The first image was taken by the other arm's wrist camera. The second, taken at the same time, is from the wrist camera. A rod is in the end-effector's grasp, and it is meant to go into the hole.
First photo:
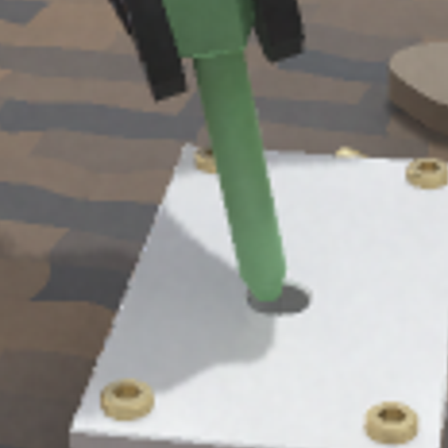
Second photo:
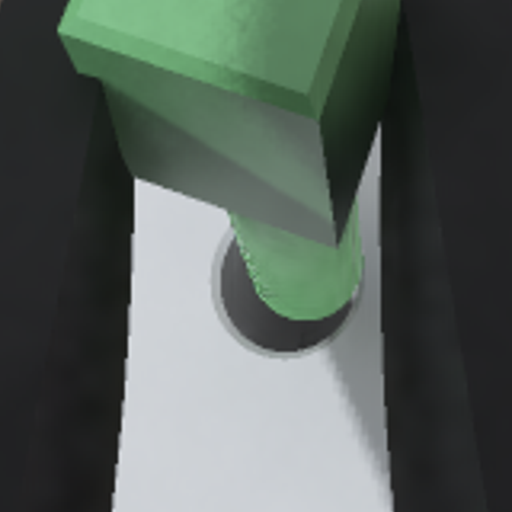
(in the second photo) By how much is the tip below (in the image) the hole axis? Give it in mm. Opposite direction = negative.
+0.1

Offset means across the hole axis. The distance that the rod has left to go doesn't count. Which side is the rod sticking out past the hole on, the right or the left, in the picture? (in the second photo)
right

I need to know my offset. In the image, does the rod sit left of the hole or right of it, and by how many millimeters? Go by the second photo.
Right of it, 1.3 mm

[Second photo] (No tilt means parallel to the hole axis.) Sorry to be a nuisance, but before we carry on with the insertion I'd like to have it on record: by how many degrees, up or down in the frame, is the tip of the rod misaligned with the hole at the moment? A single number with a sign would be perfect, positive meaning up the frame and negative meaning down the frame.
+2°

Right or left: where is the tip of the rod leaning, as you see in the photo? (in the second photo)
left

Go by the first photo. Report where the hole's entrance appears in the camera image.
(278, 297)

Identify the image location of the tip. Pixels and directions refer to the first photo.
(268, 294)

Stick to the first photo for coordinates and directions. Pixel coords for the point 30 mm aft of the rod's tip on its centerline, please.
(221, 71)

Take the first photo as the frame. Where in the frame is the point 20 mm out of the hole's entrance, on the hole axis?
(280, 150)

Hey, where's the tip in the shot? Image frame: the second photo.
(308, 273)

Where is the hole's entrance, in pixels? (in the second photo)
(287, 275)

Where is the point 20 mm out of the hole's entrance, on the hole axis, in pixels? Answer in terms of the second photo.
(186, 177)

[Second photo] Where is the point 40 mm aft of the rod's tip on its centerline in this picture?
(262, 67)

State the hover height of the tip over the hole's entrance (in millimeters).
0.4 mm

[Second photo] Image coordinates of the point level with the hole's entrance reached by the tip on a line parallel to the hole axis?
(310, 275)

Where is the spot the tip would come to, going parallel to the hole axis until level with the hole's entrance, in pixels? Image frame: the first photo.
(268, 298)

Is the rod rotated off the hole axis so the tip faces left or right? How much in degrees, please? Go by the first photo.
Right, 11°

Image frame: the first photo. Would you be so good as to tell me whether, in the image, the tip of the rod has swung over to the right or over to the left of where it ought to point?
It has swung 11° over to the right.
